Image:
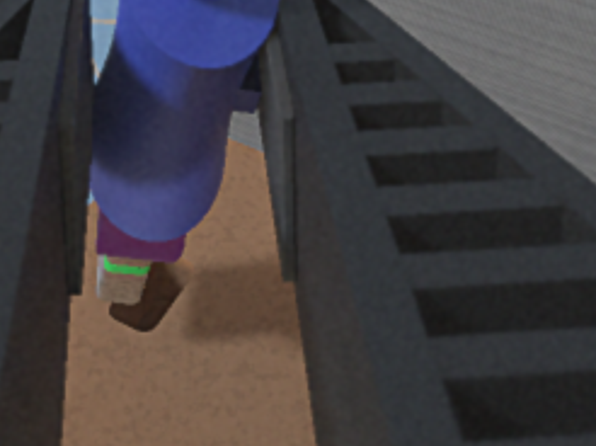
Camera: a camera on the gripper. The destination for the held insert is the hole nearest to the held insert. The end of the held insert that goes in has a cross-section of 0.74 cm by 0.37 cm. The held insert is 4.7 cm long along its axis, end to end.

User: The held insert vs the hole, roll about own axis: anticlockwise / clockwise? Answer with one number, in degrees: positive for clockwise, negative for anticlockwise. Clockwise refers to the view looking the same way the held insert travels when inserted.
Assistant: -31

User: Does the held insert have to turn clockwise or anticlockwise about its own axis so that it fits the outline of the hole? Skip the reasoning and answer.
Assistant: Clockwise

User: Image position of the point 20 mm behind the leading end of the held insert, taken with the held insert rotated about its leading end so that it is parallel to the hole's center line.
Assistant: (107, 81)

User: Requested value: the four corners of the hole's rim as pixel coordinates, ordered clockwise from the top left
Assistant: (155, 245), (200, 265), (149, 336), (102, 314)

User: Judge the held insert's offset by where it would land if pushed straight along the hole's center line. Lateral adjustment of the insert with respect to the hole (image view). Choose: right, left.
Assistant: Right

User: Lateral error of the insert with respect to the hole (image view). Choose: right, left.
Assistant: Left

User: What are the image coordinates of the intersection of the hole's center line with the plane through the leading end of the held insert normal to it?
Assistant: (149, 230)

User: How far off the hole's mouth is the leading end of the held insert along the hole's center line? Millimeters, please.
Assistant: 7.2 mm

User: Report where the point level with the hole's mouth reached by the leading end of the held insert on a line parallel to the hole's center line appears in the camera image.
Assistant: (122, 324)

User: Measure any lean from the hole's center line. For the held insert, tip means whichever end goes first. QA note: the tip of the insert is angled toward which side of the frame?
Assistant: Left

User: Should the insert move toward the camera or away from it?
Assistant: away

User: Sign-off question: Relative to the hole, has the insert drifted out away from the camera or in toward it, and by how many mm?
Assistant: In toward the camera, 3.3 mm

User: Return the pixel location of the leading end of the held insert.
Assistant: (119, 264)

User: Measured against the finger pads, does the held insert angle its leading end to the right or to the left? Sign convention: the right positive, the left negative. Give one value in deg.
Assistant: -12

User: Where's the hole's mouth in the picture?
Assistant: (152, 289)

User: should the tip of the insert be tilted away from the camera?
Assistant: no

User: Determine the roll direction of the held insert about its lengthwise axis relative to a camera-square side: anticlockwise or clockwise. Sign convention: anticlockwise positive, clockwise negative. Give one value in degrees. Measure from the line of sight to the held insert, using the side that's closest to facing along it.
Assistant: 11
